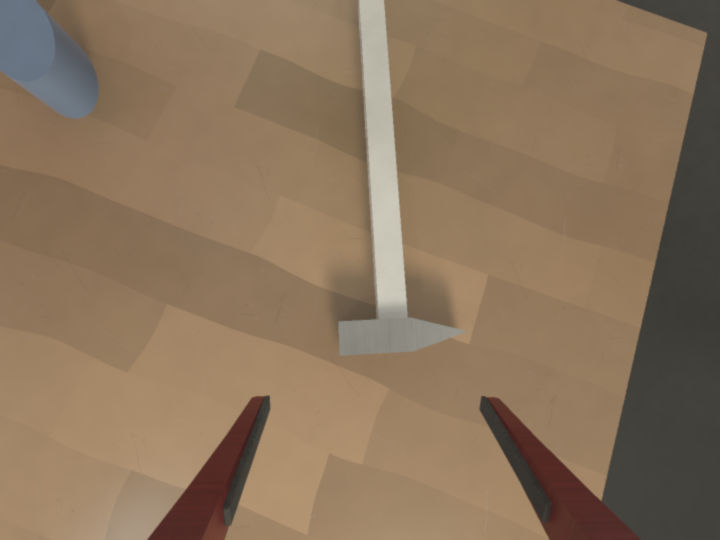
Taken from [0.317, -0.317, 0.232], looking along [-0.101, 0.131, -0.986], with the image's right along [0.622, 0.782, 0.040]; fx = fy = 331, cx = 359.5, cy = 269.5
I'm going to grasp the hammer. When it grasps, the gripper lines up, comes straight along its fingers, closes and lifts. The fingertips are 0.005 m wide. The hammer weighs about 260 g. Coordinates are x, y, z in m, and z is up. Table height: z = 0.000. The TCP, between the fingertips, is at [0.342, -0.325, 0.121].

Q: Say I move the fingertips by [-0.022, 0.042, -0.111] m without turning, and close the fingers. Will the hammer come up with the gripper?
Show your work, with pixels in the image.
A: Open fingertips: [339, 294] and [438, 296]
Their height above the table: 0.010 m
Way in: clear.
The fingers overlap it by 0.007 m from their tips.
Width at the pads: 0.018 m
Once gripped, the pads press on it head-on.
Weight: about 260 g
Center of mass: [387, 299]
The pads can hold that.
Answer: Yes.
